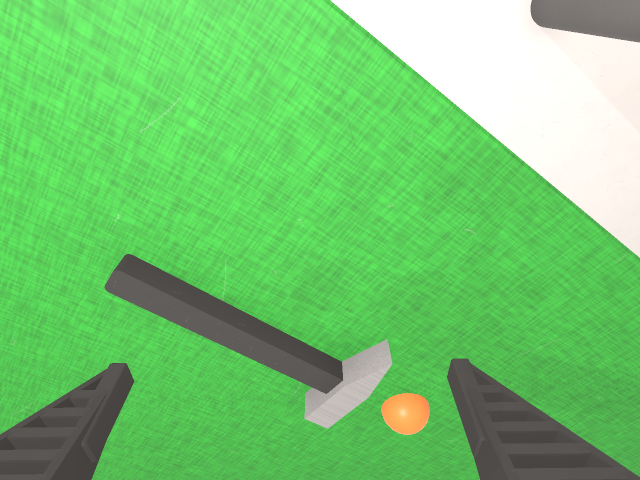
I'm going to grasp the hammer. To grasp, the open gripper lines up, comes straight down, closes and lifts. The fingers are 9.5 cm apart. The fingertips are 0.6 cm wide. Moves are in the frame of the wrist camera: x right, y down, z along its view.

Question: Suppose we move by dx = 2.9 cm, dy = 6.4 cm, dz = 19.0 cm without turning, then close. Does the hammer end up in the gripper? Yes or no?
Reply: No

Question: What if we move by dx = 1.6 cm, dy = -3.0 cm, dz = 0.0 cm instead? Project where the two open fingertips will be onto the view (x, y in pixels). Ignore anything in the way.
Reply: [184, 272] and [501, 267]

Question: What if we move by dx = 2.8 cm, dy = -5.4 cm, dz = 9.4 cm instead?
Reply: [267, 213] and [443, 210]
